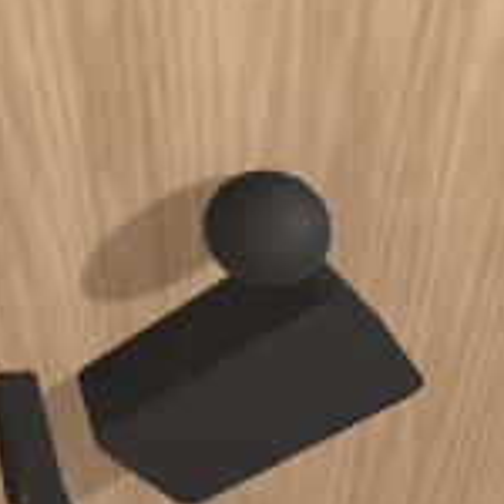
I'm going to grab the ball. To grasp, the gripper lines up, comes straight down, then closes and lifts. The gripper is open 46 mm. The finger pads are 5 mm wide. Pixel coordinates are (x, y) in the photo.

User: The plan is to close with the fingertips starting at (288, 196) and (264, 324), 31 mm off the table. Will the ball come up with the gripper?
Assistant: No.
